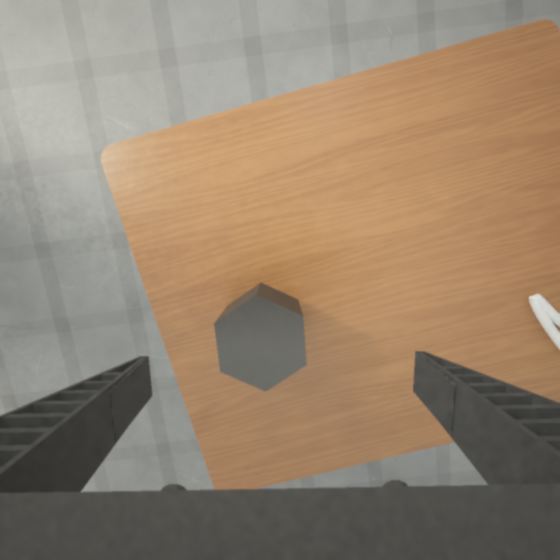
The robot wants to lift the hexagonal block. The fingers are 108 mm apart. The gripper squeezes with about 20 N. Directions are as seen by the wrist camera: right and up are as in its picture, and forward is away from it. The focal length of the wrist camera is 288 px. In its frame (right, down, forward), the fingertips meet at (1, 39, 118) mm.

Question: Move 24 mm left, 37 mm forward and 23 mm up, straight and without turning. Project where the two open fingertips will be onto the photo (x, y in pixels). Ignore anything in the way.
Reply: (137, 311) and (337, 307)

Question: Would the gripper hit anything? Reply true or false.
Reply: false
